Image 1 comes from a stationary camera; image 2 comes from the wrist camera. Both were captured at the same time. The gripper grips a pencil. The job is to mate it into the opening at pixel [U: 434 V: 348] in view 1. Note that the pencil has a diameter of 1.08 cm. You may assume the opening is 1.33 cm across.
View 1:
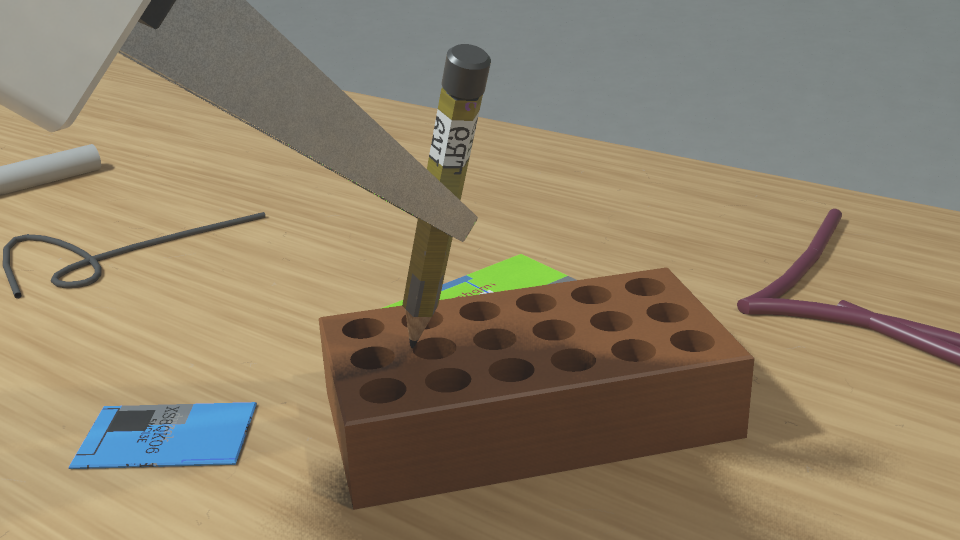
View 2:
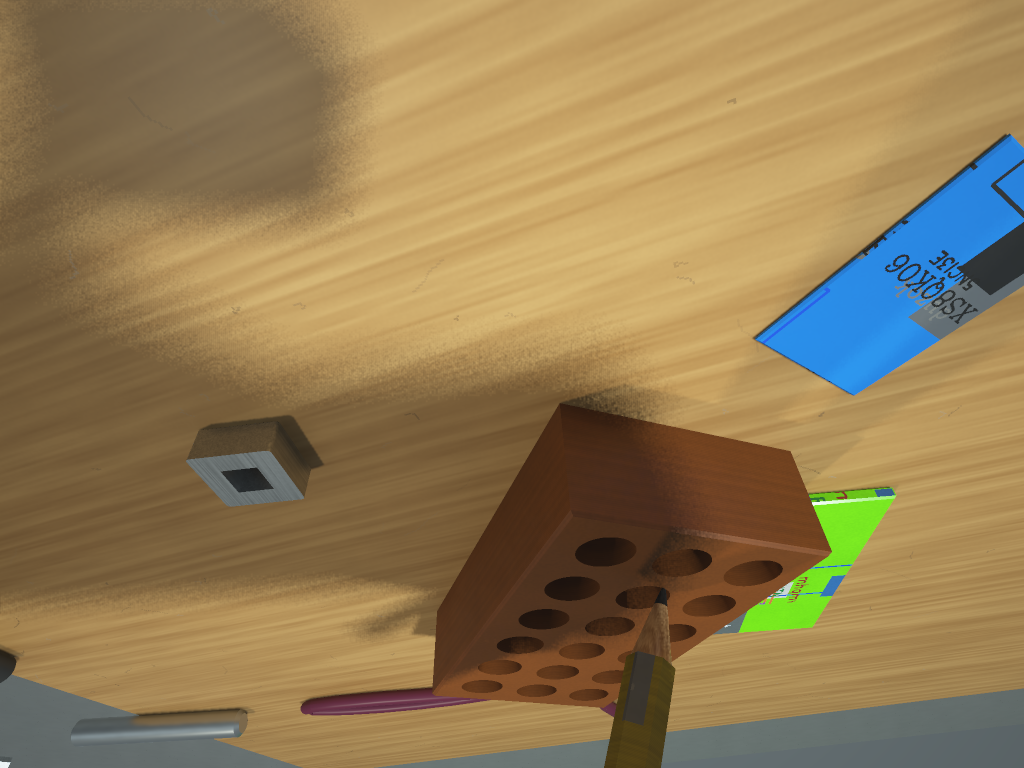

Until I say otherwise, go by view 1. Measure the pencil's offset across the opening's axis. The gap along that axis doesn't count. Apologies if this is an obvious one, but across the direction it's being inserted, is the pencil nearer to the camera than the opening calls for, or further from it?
further

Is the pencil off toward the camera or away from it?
away

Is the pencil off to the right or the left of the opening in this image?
The left

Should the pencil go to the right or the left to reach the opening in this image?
The right

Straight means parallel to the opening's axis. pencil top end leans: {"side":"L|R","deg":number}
{"side":"R","deg":11}

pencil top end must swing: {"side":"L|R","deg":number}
{"side":"L","deg":11}

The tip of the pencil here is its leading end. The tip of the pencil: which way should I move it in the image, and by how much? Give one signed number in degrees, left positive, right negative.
-11°

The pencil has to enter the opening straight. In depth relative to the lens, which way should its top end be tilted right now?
Away from the lens
